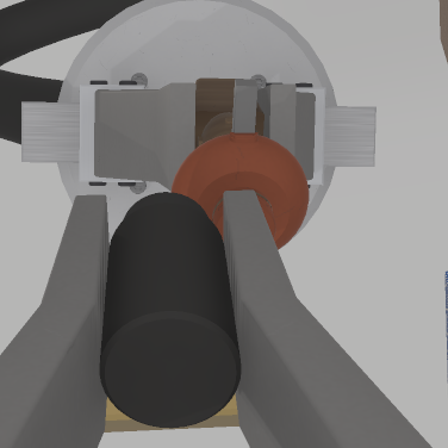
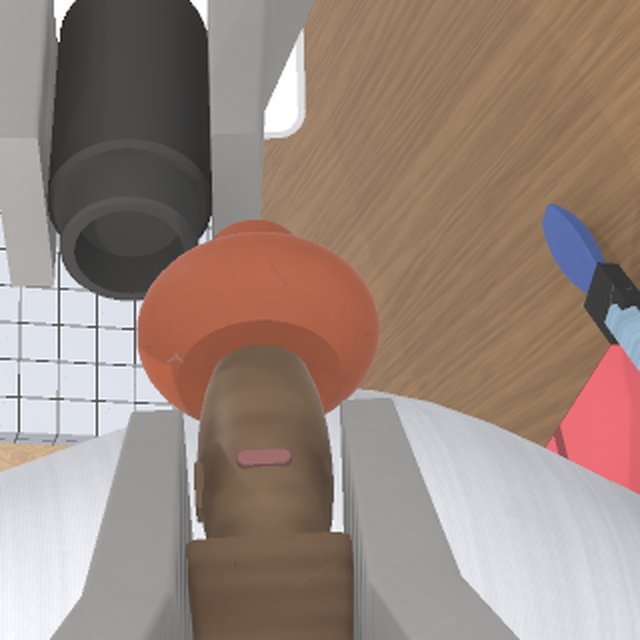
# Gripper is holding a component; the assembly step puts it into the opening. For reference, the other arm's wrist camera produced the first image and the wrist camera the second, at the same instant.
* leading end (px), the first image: (245, 230)
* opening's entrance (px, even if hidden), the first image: (166, 231)
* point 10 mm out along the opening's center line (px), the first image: (165, 201)
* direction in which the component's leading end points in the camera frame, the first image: [0.00, 0.46, -0.89]
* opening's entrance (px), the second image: (129, 253)
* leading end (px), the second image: (253, 254)
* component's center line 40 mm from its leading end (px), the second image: (272, 607)
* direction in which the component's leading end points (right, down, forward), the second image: [-0.02, -0.77, 0.63]
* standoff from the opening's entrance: 2.1 mm
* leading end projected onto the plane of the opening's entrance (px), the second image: (253, 239)
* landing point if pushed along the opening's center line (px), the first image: (246, 237)
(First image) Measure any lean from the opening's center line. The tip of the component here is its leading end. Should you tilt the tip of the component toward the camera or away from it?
toward
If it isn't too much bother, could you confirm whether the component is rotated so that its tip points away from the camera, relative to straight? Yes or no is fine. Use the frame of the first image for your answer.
Yes
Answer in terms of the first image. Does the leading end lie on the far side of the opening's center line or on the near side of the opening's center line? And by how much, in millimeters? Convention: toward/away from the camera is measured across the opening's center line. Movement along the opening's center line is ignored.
far side, 2.4 mm
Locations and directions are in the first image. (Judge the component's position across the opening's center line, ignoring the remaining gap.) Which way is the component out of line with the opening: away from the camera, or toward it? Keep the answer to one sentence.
It is out of line away from the camera.
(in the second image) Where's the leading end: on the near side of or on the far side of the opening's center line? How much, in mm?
near side, 1.5 mm
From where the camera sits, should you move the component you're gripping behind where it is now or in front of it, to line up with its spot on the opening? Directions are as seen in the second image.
Behind
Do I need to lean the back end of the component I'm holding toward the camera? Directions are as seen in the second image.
Yes.
